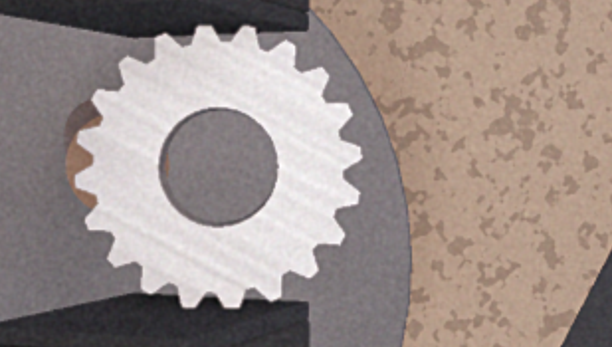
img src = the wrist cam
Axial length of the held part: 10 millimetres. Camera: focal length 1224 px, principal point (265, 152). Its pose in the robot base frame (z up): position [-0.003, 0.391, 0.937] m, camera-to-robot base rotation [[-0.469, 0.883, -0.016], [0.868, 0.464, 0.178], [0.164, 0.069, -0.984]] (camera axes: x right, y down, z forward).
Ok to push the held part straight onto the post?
No. Tilt the held part's tail end 9° right and 4° down in the image, pivoting on its leading end. Shift the held part 11 mm left. Then guide it straight on.
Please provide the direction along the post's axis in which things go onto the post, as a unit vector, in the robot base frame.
[0.00, 0.00, -1.00]
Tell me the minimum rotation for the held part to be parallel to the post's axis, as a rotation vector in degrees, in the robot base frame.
[-10, -1, 0]
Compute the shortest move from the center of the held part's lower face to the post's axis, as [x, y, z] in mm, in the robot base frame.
[5.0, -9.2, 0.0]
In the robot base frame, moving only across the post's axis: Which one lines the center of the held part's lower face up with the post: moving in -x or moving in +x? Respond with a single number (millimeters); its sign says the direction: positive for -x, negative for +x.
-5
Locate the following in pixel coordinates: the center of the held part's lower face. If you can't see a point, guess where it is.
(221, 166)
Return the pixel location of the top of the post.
(117, 164)
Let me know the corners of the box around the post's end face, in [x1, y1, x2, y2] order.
[66, 113, 168, 215]
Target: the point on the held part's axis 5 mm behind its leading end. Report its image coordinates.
(219, 166)
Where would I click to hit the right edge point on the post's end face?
(169, 163)
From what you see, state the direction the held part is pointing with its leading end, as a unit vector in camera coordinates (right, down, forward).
[-0.01, 0.00, 1.00]
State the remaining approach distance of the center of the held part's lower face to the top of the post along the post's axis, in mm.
Hard to tell from nearly end-on: roughly 0 to 11 mm. A look from the side would settle it.
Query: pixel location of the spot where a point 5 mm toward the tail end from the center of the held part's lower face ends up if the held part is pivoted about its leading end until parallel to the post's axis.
(227, 170)
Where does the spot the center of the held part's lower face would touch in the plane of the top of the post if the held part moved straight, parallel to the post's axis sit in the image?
(216, 162)
